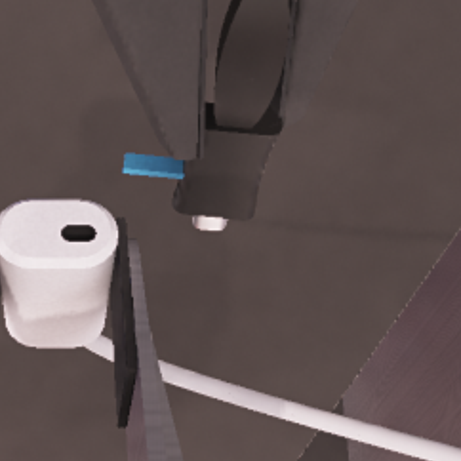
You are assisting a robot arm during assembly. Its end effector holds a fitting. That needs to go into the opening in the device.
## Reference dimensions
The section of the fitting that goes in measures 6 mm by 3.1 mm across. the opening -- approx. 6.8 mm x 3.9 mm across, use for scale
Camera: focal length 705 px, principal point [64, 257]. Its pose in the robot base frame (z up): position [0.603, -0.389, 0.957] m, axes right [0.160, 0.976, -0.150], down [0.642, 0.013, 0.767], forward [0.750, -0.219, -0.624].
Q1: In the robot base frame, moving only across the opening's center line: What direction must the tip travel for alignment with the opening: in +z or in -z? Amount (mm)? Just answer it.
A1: 1.0 mm +z
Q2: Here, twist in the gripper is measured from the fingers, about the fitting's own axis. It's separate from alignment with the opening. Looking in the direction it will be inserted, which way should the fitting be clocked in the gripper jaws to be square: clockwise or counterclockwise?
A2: Counterclockwise
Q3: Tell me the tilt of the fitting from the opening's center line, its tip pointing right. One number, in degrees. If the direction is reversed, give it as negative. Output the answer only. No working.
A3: +3
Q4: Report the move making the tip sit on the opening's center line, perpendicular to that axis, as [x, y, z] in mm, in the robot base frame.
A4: [-4.5, -22.5, 1.0]
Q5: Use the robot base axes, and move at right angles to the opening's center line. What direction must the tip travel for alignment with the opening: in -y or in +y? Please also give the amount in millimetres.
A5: 22.5 mm -y
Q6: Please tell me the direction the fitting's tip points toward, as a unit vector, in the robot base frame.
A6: [0.99, -0.15, -0.07]
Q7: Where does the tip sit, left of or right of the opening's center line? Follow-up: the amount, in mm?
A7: 22.8 mm right
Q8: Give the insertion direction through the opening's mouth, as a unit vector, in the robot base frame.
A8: [0.97, -0.20, -0.17]
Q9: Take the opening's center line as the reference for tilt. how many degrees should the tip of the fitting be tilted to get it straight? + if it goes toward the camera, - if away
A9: -5°
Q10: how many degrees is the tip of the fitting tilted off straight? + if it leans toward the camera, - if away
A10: +5°
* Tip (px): [208, 223]
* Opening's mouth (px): [78, 233]
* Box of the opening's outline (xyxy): [60, 224, 96, 242]
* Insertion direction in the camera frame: [-0.01, 0.49, 0.87]
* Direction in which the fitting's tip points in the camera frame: [0.02, 0.57, 0.82]
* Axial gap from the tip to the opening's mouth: 7.9 mm
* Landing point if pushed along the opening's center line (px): [200, 245]
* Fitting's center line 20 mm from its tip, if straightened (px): [234, 154]
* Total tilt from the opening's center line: 6°
